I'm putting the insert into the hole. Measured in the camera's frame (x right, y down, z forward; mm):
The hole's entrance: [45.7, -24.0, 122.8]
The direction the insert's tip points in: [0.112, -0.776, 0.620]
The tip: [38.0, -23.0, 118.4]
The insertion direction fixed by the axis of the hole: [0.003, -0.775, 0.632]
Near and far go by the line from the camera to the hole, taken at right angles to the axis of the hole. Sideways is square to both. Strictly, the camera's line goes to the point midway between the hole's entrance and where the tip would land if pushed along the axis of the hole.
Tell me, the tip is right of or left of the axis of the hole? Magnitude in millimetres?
5.5 mm left
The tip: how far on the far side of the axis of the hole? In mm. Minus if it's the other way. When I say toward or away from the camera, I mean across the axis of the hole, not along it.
-6.0
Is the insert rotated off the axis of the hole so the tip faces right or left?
right
